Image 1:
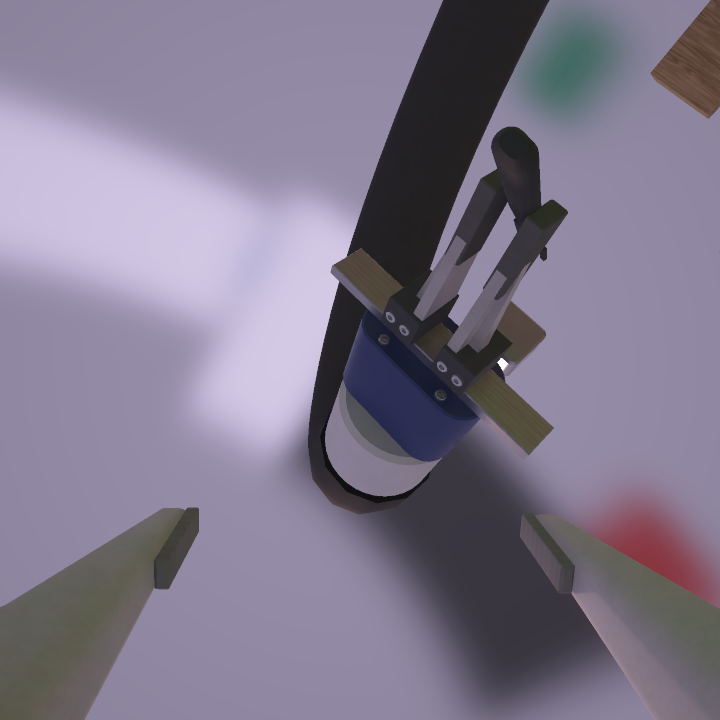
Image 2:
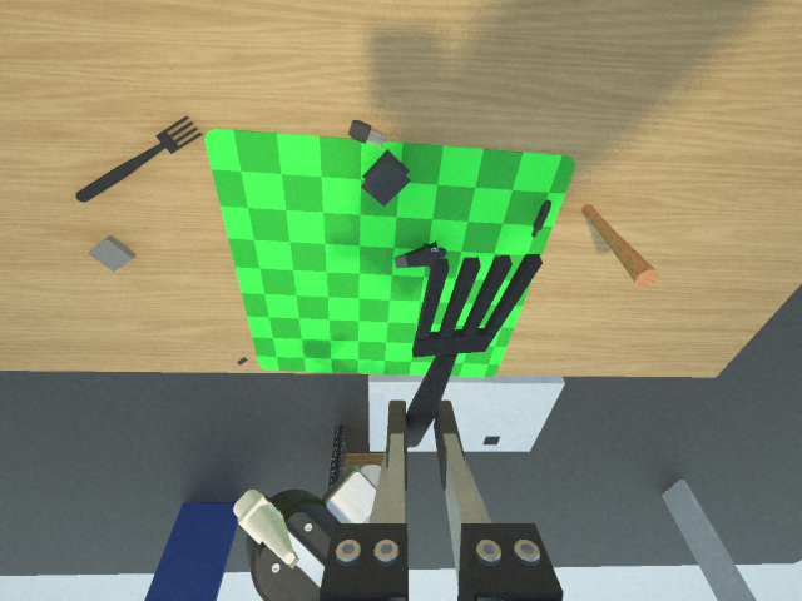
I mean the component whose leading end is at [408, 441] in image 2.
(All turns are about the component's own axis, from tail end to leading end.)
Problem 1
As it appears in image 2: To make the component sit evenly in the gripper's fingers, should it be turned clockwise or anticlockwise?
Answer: clockwise
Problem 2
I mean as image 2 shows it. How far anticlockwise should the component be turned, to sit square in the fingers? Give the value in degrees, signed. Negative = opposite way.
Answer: -6
